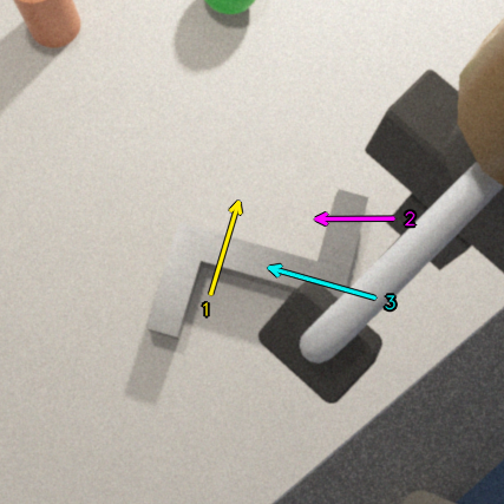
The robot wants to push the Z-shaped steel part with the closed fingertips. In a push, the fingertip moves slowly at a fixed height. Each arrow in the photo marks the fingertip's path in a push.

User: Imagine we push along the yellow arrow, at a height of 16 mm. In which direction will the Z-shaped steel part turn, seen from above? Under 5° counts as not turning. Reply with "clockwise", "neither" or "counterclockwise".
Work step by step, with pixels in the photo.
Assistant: The push goes from (210, 293) to (238, 202).
In the photo, it goes mostly up.
The center of mass is at (259, 264).
The push's line passes left of the center of mass.
Pushing up, left of the center of mass, turns it clockwise.
Answer: clockwise
